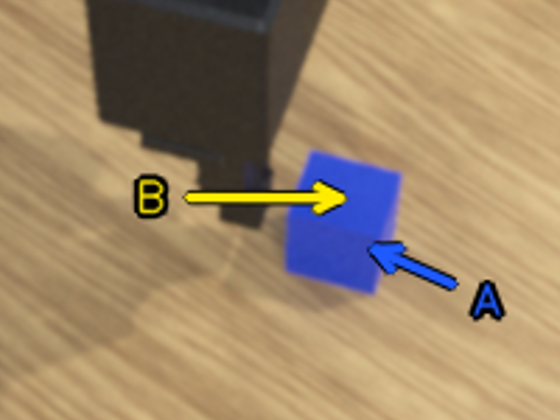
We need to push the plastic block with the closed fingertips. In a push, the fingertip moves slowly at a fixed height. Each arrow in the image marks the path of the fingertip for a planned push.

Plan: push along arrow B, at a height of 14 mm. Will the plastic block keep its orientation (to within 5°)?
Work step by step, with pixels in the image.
The push goes from (189, 197) to (339, 198).
In the image, it goes mostly right.
The center of mass is at (342, 223). Projected to the push's height, it's at (342, 230).
The push's line passes above the center of mass.
Pushing right, above the center of mass, turns it clockwise.
Answer: No
